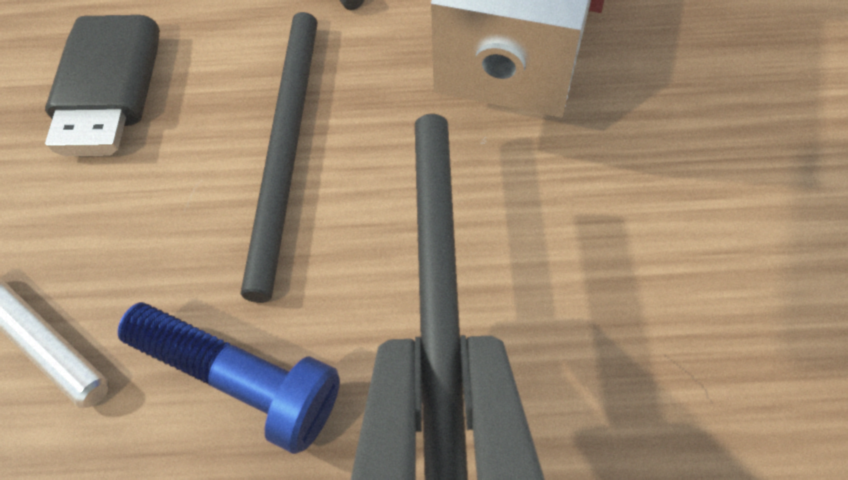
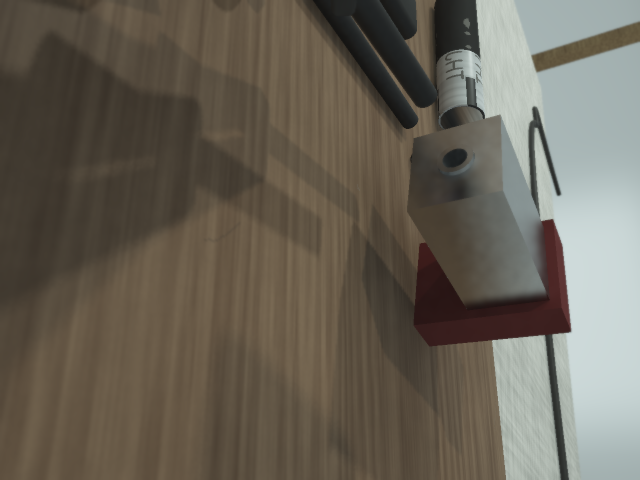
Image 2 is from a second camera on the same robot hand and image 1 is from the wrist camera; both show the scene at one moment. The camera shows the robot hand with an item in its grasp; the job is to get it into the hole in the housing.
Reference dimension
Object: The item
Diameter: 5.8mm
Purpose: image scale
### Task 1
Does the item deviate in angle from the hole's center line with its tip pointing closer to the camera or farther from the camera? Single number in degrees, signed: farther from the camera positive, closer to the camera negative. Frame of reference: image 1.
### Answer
4

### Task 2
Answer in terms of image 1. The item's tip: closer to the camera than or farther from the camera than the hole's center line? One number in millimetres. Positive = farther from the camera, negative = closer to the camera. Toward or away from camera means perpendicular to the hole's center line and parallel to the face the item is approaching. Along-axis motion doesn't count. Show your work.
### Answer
Image 1: tip at [431, 122], hole at [498, 66]
Image 2: tip at [425, 97], hole at [454, 158]
Let g be the gap along the axis, d the offset away from image 1's camera, and s the offset to the right in image 1
s ≈ -8.2 mm
In image 1 it looks 12.2 mm out along the axis: 0.75 g + 0.66 d + 0.03 s = 12.2
In image 2 it looks 0.0 mm across the axis (right is positive): -0.87 d - 0.49 s = 0.0
Solving: g = 12.5 mm, d = 4.6 mm
=> 4.6

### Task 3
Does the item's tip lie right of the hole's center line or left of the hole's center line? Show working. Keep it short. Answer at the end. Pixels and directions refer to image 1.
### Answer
Tip at [431, 122], hole at [498, 66]
Gap along the axis ≈ 12.6 mm
Pushed straight in, it lands at [449, 68]
Its miss has a component of 46.1 px left
Scale that way ≈ 5.64 px/mm
Offset = 46.1 / 5.64 = 8.2 mm
=> Left
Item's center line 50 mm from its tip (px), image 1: [443, 407]
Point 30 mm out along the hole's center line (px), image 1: [456, 208]
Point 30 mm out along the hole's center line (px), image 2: [406, 58]
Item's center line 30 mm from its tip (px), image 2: [371, 17]
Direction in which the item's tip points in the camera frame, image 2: [0.50, 0.33, 0.80]
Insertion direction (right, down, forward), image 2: [0.48, 0.59, 0.65]
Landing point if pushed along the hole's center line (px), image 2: [444, 135]
